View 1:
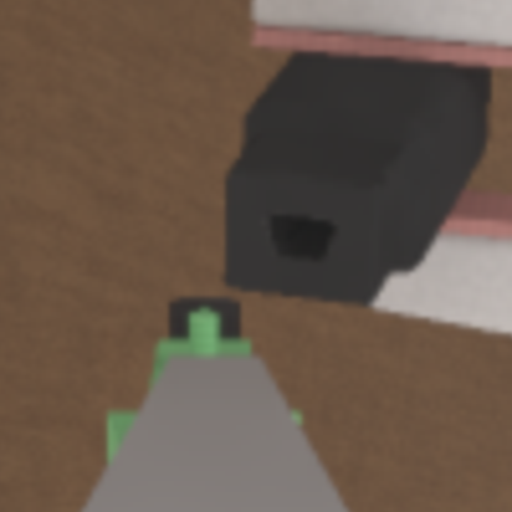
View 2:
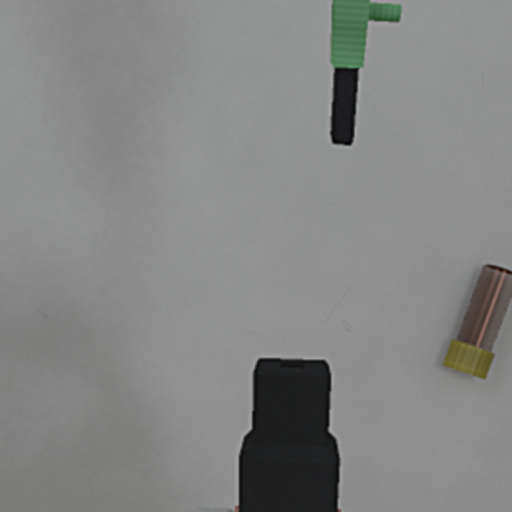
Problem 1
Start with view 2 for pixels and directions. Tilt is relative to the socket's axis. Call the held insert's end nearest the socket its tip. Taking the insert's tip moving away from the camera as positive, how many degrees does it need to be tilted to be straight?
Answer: -15°
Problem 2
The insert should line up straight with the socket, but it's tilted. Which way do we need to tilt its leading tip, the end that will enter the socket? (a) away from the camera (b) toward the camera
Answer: b
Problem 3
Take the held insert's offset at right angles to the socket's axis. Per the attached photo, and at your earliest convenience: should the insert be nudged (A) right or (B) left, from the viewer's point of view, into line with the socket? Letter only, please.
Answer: B
